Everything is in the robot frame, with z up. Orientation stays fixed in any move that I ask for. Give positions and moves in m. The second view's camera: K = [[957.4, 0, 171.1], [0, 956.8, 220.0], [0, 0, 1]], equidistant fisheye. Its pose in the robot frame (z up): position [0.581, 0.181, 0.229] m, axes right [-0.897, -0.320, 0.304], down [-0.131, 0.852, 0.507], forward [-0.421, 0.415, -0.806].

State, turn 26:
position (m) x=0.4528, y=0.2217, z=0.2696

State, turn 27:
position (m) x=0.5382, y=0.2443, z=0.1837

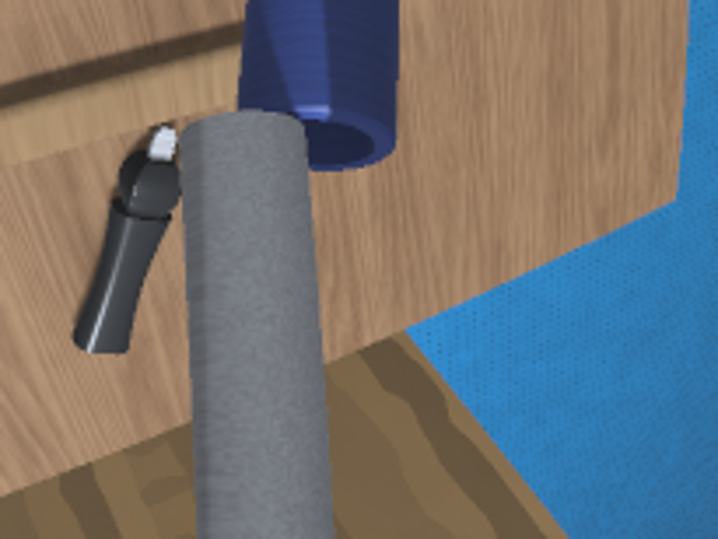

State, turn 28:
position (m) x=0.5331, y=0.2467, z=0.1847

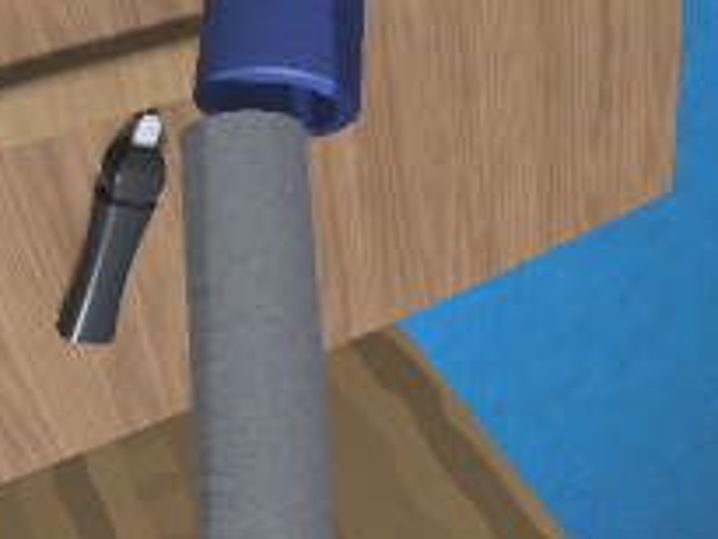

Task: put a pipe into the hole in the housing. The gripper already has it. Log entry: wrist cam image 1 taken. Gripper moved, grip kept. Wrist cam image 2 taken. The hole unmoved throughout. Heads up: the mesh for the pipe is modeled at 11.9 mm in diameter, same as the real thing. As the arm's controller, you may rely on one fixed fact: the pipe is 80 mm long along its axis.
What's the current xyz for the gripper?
x=0.5331, y=0.2467, z=0.1847
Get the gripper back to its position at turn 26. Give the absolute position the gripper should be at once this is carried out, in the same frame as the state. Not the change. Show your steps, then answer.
Now at x=0.5331, y=0.2467, z=0.1847
Move by x=-0.0803, y=-0.0250, z=0.0849
x: 0.5331 - 0.0803 = 0.4528
y: 0.2467 - 0.0250 = 0.2217
z: 0.1847 + 0.0849 = 0.2696
Final answer: x=0.4528, y=0.2217, z=0.2696
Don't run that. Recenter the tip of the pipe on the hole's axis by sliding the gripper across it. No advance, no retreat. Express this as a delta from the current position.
x=-0.0033, y=0.0000, z=0.0005
